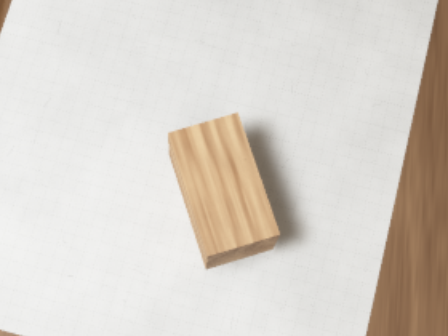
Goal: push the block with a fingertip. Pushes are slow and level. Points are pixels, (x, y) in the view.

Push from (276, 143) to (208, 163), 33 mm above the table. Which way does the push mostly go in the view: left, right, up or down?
left

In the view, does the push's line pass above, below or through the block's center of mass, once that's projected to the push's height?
Above it

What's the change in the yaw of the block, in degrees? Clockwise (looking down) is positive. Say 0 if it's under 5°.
-35
